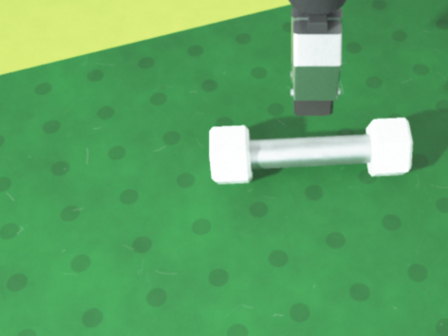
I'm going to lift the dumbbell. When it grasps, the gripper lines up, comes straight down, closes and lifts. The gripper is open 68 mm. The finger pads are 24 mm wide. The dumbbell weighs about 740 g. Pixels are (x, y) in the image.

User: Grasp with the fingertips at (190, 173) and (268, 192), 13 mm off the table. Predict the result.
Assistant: It swings in the fingers, since they grip too far from its center of mass.
